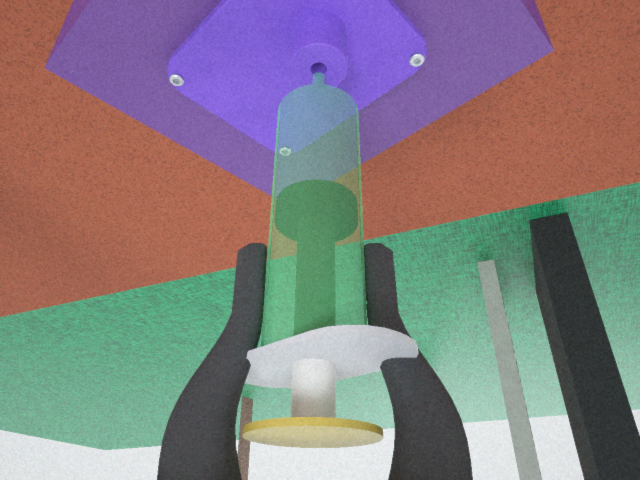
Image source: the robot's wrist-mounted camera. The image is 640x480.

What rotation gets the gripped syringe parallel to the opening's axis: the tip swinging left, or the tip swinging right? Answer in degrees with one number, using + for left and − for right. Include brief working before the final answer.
Tip at (318, 76)
50 mm back along its center line: (316, 209)
If it were straight, that would be at (319, 207)
The difference has a component of 2.7 px left
At about 3.83 px/mm, that's 2.7 / 3.83 = 0.7 mm
Its rear end leans asin(0.7 / 50) = 1° that way, so its tip points right
Answer: 1
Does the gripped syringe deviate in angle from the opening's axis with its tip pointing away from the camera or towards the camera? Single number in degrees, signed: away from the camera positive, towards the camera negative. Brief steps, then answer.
Tip at (318, 76)
50 mm back along its center line: (316, 209)
If it were straight, that would be at (319, 207)
The difference has a component of 1.6 px away from the camera
At about 2.2 px/mm, that's 1.6 / 2.2 = 0.7 mm
Its rear end leans asin(0.7 / 50) = 1° that way, so its tip points towards the camera
Answer: -1
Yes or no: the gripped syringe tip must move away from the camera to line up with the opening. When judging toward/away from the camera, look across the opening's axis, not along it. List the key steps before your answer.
Tip at (318, 76), opening at (318, 69)
Gap along the axis ≈ 2.1 mm
Pushed straight in, it lands at (318, 72)
Its miss has a component of 3.1 px away from the camera
Scale that way ≈ 2.58 px/mm
Offset = 3.1 / 2.58 = 1.2 mm
Answer: No
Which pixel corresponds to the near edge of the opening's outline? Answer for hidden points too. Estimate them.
(318, 62)
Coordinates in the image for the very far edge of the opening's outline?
(318, 75)
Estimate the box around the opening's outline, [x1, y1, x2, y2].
[310, 62, 326, 75]
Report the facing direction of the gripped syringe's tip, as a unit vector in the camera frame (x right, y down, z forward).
[0.01, -0.86, 0.51]
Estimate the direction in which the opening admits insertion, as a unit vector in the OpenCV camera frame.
[0.00, -0.85, 0.52]
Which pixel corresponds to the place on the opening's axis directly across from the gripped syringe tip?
(318, 73)
